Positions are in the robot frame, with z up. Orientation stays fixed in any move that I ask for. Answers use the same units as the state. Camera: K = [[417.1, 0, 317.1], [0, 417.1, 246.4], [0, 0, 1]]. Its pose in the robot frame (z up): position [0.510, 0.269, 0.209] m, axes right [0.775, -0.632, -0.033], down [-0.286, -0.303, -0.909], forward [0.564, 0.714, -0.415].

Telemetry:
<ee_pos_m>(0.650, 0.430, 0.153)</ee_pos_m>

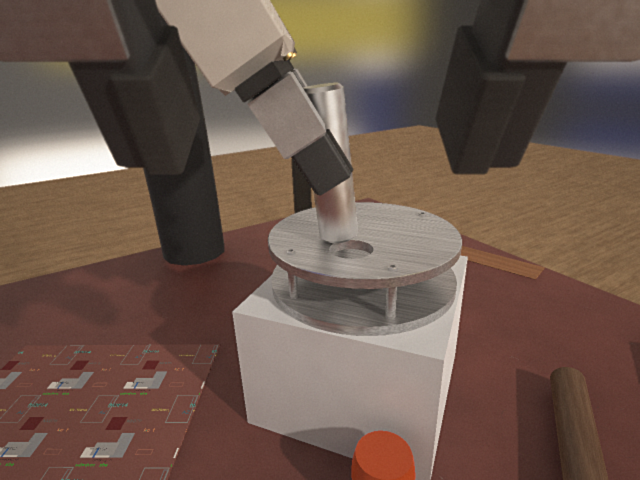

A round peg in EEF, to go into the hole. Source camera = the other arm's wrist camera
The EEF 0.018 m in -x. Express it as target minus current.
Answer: (-0.018, 0.000, 0.000)
